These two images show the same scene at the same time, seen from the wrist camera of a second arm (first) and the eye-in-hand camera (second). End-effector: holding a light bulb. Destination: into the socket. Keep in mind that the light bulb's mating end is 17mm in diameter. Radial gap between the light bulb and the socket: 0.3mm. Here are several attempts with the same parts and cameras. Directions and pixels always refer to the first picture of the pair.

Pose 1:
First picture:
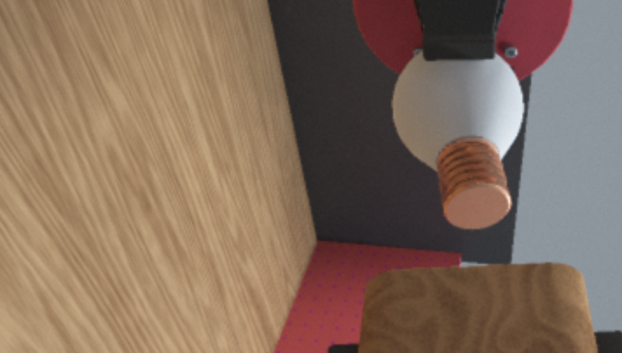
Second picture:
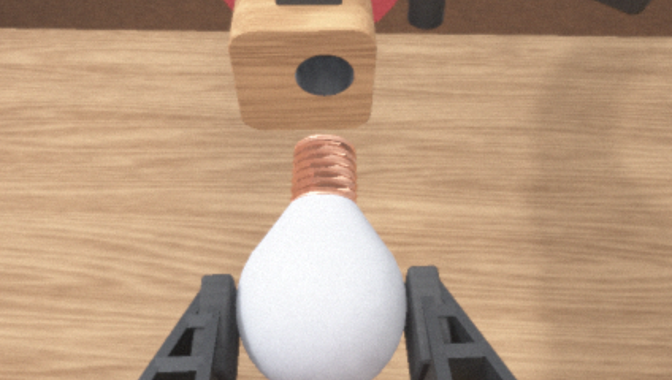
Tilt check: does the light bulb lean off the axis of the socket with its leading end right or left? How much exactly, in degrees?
6° right

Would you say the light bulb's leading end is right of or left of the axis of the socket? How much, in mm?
2.4 mm left

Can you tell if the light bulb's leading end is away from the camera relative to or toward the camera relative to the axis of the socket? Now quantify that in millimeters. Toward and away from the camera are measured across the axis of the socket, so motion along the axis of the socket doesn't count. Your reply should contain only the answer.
0.3 mm away

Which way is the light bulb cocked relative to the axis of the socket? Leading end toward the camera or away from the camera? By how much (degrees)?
2° toward

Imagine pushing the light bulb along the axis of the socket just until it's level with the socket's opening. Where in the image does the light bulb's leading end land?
(482, 304)

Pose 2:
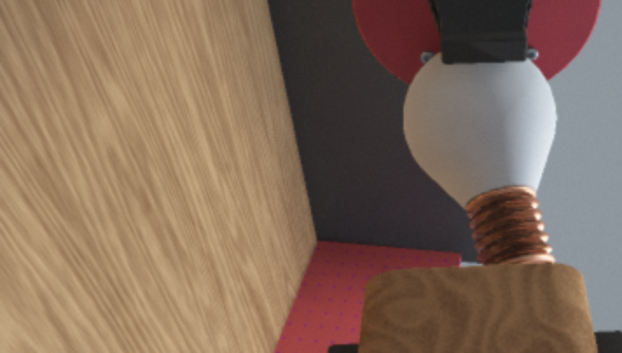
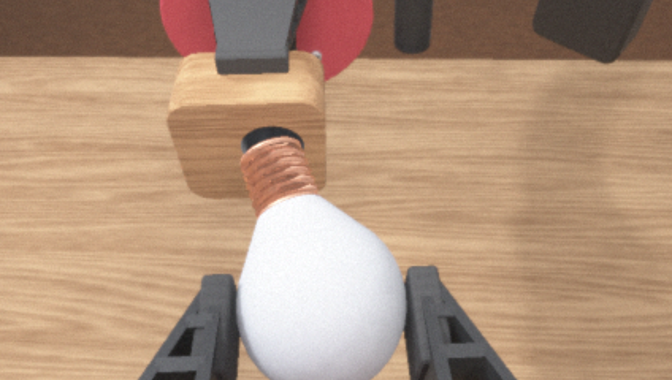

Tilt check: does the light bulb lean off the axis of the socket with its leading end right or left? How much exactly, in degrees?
9° right

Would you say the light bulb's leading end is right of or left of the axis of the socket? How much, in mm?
6.0 mm right

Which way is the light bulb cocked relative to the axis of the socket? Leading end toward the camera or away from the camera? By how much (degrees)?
19° away

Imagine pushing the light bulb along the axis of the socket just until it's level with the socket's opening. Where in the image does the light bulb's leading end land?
(522, 300)

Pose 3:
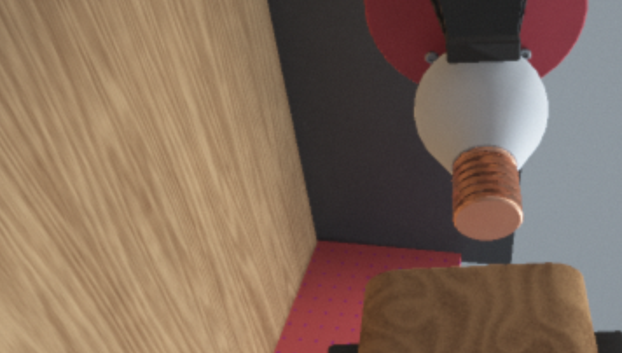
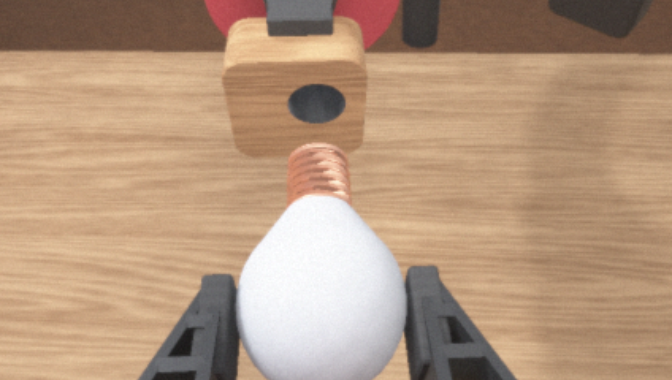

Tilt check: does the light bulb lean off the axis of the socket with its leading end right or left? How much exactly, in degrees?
0°

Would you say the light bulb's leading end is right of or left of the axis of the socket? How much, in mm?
0.0 mm

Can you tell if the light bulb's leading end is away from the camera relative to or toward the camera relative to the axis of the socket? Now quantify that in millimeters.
0.0 mm

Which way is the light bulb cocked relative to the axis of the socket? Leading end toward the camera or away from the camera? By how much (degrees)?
0°

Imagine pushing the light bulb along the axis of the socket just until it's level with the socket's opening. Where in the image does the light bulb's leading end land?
(493, 302)
